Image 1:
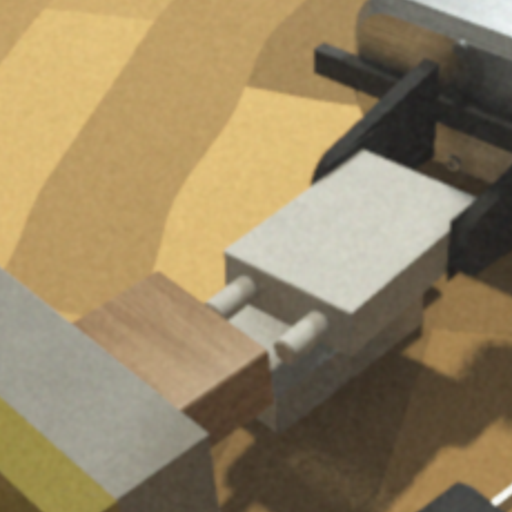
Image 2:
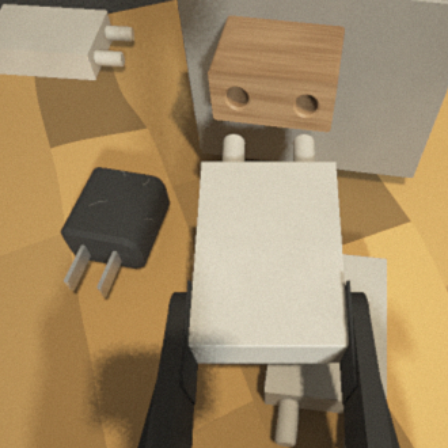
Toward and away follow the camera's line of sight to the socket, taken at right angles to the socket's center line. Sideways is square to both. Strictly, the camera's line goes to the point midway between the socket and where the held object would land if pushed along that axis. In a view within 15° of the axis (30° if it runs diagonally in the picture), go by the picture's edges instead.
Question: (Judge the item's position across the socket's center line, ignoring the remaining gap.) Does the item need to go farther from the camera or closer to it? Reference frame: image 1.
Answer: Closer to the camera, by 5.5 mm.
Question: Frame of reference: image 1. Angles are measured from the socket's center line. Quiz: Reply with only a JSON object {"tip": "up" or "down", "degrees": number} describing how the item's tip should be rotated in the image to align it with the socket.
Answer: {"tip": "up", "degrees": 3.9}
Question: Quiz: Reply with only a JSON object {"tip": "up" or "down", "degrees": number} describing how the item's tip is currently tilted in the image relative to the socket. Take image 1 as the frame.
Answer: {"tip": "down", "degrees": 3.9}
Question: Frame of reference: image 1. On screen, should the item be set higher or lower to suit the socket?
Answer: higher
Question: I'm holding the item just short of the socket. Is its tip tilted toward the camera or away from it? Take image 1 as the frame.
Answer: Toward the camera.
